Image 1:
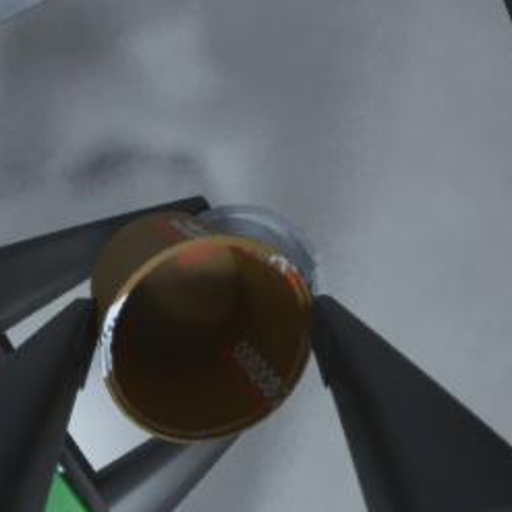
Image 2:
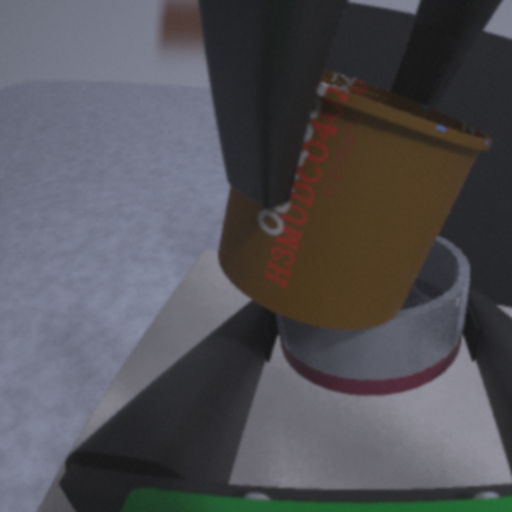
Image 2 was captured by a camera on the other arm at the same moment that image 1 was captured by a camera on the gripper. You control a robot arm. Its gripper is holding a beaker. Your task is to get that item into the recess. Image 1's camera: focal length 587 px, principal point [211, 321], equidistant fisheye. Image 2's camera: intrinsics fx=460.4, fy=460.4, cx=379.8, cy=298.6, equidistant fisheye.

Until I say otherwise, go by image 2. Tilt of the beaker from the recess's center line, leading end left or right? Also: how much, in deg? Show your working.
Leading end at [312, 270]
30 mm back along its center line: [353, 152]
If it were straight, that would be at [303, 147]
The difference has a component of 49.2 px right
At about 4.69 px/mm, that's 49.2 / 4.69 = 10.5 mm
Its back end leans asin(10.5 / 30) = 20° that way, so its leading end points left
Answer: Left, 20 degrees
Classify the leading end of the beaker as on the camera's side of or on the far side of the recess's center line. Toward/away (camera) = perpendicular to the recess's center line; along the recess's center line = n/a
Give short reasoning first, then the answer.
Leading end at [312, 270], recess at [370, 262]
Gap along the axis ≈ 8.2 mm
Pushed straight in, it lands at [314, 299]
Its miss has a component of 34.0 px towards the camera
Scale that way ≈ 1.91 px/mm
Offset = 34.0 / 1.91 = 17.8 mm
Answer: Camera's side
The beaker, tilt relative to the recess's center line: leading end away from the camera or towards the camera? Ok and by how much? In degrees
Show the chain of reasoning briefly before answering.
If it were straight, the beaker would be seen about 61° from end-on
It's seen about 63° from end-on
Its back end leans 63 - 61 = 2° away from the camera, so its leading end points towards the camera
Answer: Towards, 2 degrees
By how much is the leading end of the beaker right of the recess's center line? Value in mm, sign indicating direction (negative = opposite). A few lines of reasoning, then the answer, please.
Leading end at [312, 270], recess at [370, 262]
Gap along the axis ≈ 8.2 mm
Pushed straight in, it lands at [314, 299]
Its miss has a component of 57.0 px left
Scale that way ≈ 3.78 px/mm
Offset = 57.0 / 3.78 = 15.1 mm
Answer: -15.1
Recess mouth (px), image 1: [240, 293]
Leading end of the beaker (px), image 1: [166, 288]
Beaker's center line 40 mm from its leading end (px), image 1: [208, 340]
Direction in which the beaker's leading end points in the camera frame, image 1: [-0.31, -0.36, 0.88]
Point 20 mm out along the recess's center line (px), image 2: [369, 195]
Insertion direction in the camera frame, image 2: [0.00, 0.84, 0.54]
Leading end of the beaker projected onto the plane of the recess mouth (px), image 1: [166, 286]
